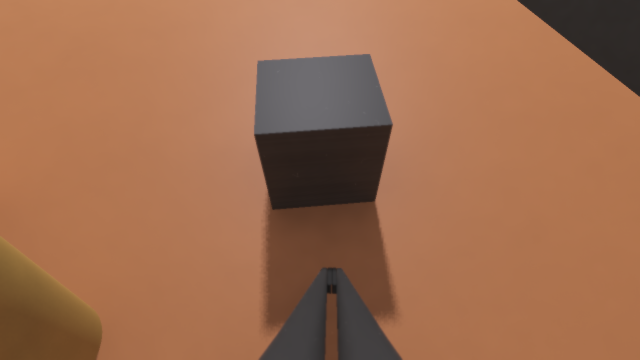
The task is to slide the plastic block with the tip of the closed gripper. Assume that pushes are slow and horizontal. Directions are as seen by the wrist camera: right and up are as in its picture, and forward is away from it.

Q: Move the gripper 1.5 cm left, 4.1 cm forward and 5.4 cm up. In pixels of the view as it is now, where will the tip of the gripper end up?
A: (303, 159)

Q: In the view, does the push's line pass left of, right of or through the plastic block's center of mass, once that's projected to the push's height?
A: Left of it

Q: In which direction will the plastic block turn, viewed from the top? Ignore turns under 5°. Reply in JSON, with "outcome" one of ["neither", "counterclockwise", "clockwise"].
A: {"outcome": "clockwise"}

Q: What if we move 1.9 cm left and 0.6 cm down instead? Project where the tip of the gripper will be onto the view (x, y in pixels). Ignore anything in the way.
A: (290, 285)

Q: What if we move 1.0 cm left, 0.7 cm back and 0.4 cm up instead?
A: (309, 266)

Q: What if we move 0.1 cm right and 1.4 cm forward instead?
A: (332, 263)
